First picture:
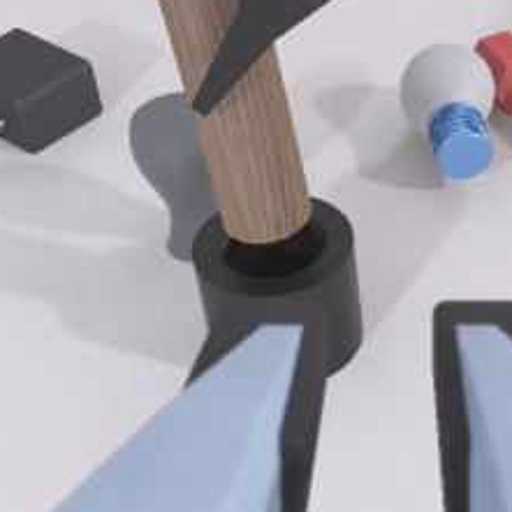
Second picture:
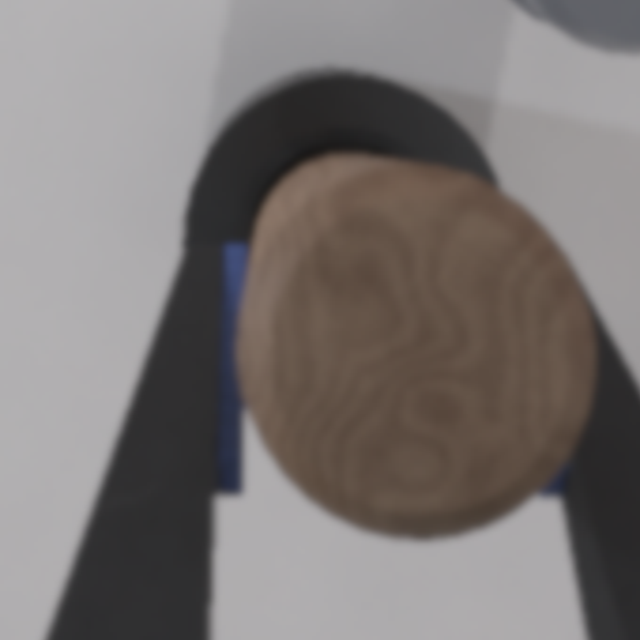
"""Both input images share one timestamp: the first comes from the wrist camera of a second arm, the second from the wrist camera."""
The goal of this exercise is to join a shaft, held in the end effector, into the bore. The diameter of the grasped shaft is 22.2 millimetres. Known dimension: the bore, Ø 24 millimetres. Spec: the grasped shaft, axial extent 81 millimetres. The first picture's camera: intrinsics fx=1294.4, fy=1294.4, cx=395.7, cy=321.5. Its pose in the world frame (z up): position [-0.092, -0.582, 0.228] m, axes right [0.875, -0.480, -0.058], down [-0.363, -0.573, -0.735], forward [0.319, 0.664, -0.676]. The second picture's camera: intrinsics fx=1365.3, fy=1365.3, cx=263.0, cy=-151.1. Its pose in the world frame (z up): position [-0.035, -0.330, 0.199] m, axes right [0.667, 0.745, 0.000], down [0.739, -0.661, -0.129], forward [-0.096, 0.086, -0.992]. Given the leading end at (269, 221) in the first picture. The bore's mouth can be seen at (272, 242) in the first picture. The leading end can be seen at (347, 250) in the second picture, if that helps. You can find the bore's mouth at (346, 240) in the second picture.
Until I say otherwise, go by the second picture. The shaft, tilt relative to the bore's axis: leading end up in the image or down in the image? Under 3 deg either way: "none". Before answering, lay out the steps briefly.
Leading end at (347, 250)
50 mm back along its center line: (380, 296)
If it were straight, that would be at (384, 349)
The difference has a component of 52.1 px up in the image
At about 12.54 px/mm, that's 52.1 / 12.54 = 4.2 mm
Its back end leans asin(4.2 / 50) = 5° that way, so its leading end points down in the image
Answer: down

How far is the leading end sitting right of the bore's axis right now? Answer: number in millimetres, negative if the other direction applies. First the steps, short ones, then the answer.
Leading end at (347, 250), bore at (346, 240)
Gap along the axis ≈ 7.1 mm
Pushed straight in, it lands at (344, 241)
Its miss has a component of 2.3 px left
Scale that way ≈ 8.08 px/mm
Offset = 2.3 / 8.08 = 0.3 mm
Answer: -0.3

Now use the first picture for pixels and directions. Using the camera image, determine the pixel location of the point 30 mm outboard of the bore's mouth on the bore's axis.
(257, 143)

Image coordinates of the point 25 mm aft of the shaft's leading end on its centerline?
(247, 136)

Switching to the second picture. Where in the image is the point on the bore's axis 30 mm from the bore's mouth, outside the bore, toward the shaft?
(364, 286)

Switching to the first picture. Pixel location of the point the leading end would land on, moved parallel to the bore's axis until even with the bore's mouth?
(272, 243)
